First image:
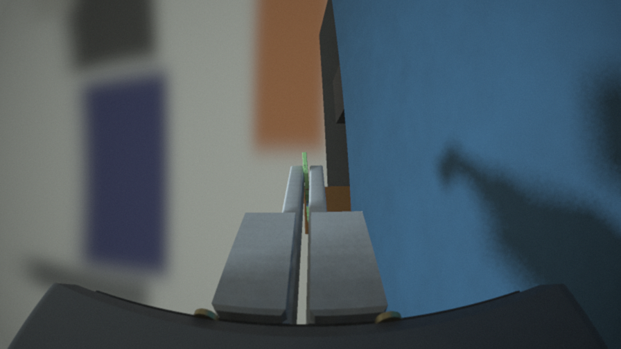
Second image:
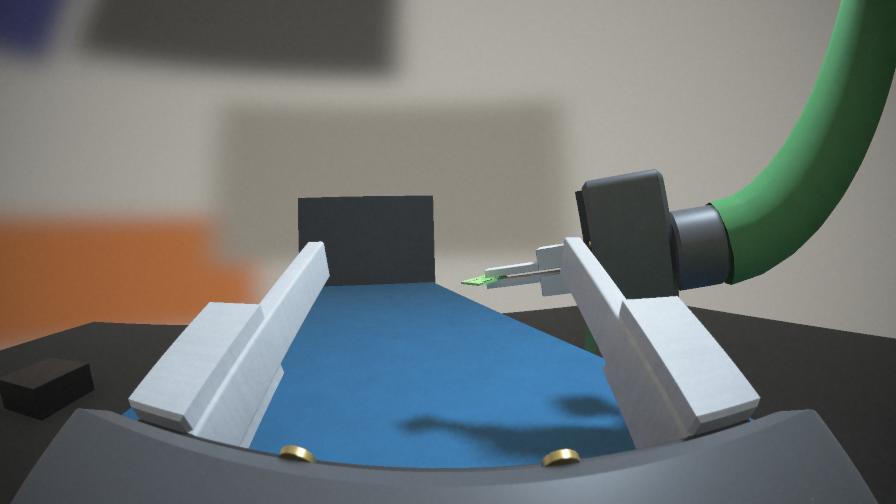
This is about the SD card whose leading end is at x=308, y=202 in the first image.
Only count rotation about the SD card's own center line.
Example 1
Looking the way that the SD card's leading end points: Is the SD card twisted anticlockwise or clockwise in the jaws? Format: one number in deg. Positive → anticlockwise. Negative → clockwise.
4.1

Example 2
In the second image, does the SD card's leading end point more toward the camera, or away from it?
toward
